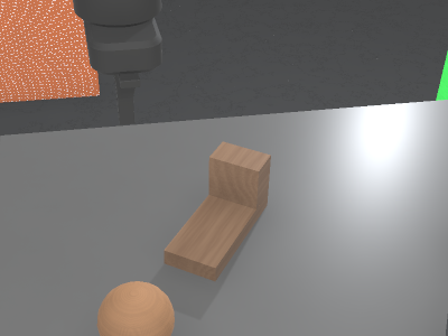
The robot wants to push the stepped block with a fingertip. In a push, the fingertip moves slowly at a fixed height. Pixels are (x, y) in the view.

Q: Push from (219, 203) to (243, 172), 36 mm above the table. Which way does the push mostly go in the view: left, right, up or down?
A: up

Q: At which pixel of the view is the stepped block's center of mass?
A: (227, 205)

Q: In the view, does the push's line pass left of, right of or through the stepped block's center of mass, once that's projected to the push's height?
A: Through it

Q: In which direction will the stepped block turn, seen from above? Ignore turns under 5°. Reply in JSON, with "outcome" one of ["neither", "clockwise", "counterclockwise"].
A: {"outcome": "neither"}
